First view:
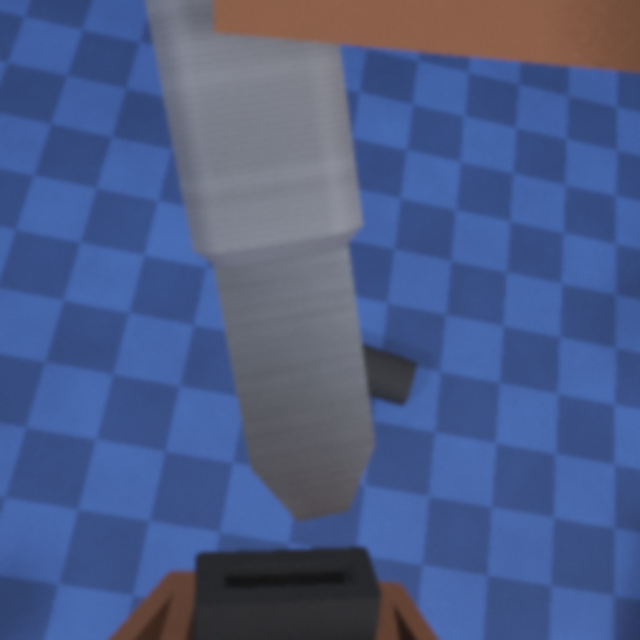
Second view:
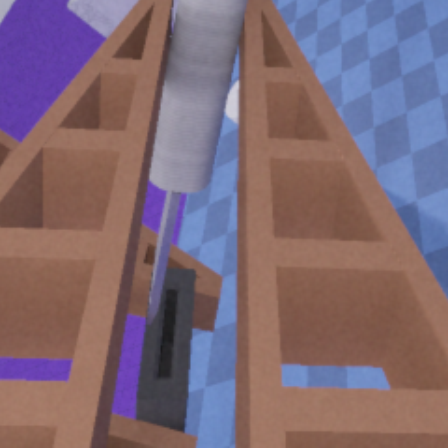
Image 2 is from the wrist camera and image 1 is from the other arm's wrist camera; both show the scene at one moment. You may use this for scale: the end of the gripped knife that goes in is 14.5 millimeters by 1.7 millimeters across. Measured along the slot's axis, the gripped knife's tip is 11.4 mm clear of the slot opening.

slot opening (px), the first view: (286, 574)
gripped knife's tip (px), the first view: (322, 514)
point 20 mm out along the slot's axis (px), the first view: (298, 434)
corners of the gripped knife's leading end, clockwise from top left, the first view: (296, 518), (347, 507), (348, 511), (297, 522)
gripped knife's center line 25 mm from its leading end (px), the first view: (290, 313)
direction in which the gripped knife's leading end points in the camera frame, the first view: [0.13, 0.95, 0.27]
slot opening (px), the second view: (168, 328)
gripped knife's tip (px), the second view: (150, 309)
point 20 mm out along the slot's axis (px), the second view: (173, 263)
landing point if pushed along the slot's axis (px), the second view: (148, 345)
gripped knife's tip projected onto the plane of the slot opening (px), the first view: (314, 593)

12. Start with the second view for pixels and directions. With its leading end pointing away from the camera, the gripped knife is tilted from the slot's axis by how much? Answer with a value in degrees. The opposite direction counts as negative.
-12

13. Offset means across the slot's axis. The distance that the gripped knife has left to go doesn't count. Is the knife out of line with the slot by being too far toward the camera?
Yes

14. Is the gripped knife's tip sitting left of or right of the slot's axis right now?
left

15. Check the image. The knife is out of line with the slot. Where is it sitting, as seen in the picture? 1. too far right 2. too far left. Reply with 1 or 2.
2

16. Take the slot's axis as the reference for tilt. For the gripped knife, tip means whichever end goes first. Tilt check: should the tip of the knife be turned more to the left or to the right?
right

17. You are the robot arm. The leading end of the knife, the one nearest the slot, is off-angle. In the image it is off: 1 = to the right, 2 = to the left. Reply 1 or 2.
2

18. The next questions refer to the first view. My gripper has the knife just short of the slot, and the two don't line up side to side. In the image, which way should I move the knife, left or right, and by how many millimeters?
Left, 3.7 mm

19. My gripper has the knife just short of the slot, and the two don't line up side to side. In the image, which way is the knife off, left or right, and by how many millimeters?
Right, 3.7 mm
